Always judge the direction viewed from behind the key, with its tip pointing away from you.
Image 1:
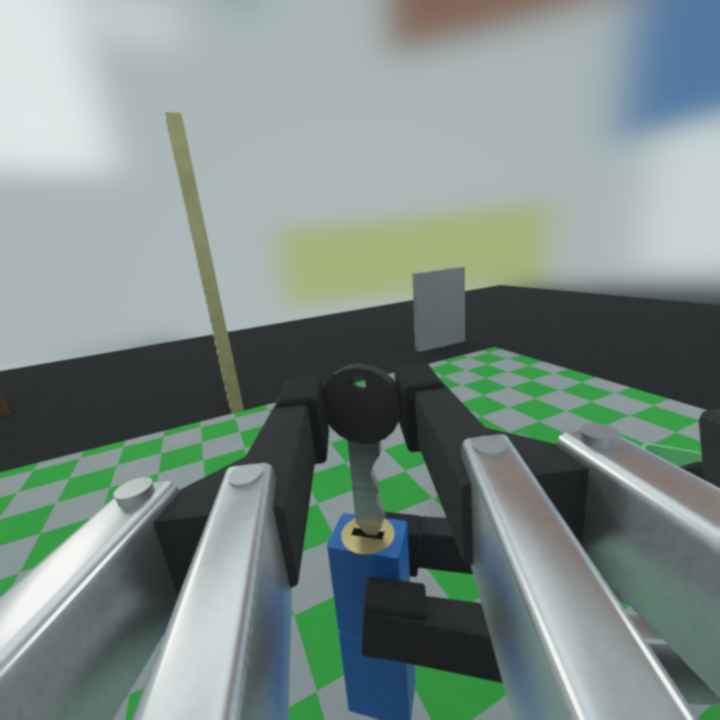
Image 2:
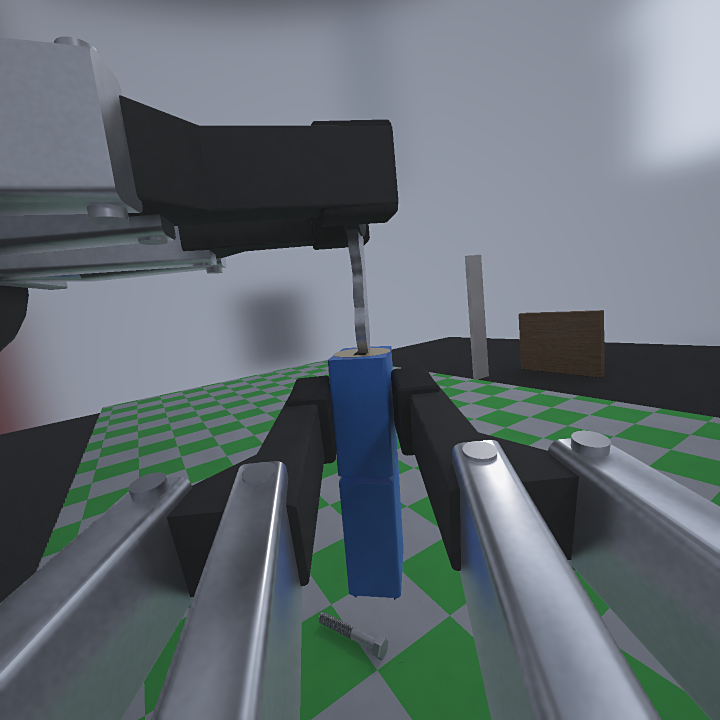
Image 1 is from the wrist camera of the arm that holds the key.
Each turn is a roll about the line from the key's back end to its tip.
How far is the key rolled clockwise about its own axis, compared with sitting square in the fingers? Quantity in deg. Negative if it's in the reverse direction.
18
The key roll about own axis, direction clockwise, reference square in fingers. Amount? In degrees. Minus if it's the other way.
18
